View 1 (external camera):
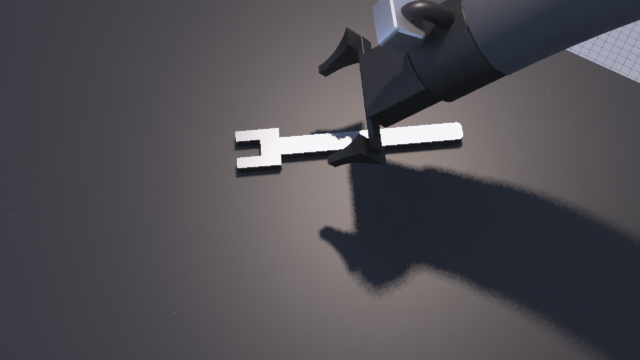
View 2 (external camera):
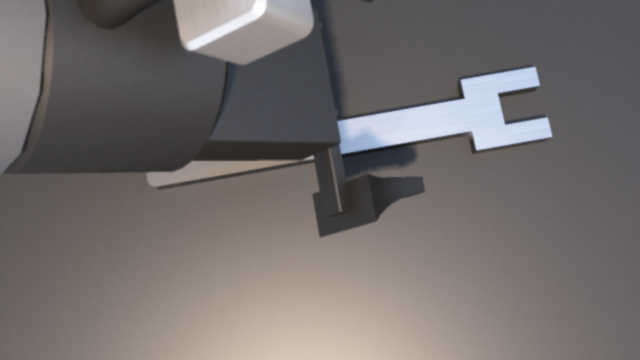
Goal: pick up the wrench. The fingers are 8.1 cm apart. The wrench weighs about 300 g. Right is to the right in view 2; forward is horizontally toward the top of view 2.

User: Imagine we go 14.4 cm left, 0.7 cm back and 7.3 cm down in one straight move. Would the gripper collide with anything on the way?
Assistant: Yes.
